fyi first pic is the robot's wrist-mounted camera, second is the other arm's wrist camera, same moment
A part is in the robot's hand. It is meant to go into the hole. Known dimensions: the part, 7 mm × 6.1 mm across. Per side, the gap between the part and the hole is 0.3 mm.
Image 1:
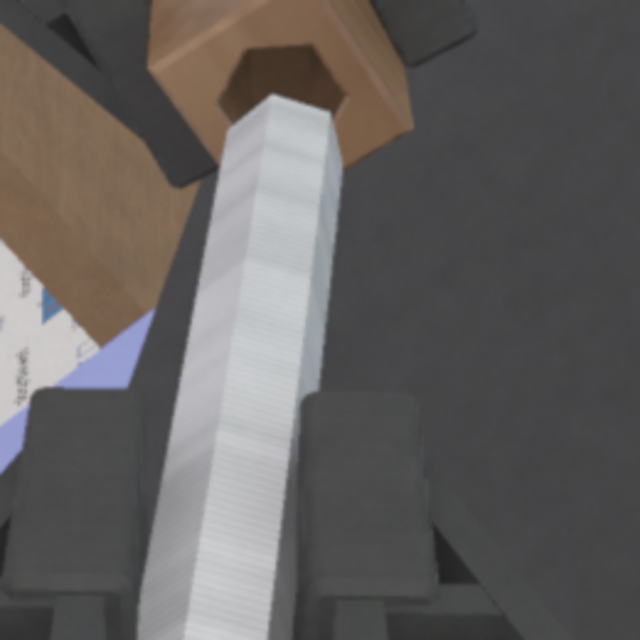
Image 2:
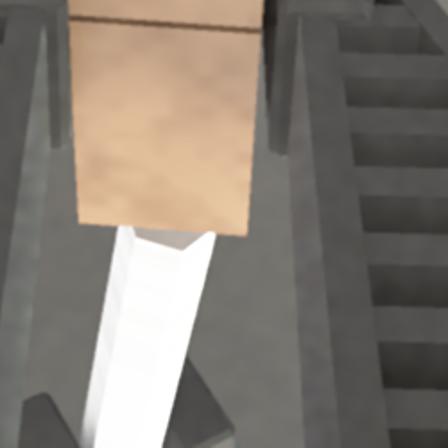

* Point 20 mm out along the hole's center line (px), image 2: (168, 325)
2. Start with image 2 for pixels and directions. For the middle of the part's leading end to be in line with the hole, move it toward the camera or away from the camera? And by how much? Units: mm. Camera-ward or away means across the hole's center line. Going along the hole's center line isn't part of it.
0.1 mm toward
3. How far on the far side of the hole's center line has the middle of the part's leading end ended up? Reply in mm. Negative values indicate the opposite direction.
+0.1
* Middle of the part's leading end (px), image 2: (170, 212)
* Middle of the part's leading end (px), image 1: (285, 148)
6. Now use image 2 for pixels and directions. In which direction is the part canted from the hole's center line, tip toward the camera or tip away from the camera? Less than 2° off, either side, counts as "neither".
neither
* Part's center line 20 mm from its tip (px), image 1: (255, 350)
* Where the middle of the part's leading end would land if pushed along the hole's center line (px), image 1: (283, 103)
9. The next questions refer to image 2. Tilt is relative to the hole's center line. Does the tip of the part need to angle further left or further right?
Further left
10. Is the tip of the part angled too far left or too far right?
Too far right
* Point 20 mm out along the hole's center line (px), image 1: (289, 266)
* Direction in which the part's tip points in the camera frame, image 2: [0.12, -0.69, -0.71]
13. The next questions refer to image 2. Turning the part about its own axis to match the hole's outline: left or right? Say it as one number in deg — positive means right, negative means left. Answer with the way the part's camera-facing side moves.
-20
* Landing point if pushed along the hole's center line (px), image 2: (170, 160)
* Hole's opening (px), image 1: (281, 101)
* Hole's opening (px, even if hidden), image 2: (170, 161)
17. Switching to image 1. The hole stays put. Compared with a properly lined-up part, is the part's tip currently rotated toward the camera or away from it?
The tip is rotated 4° toward the camera.
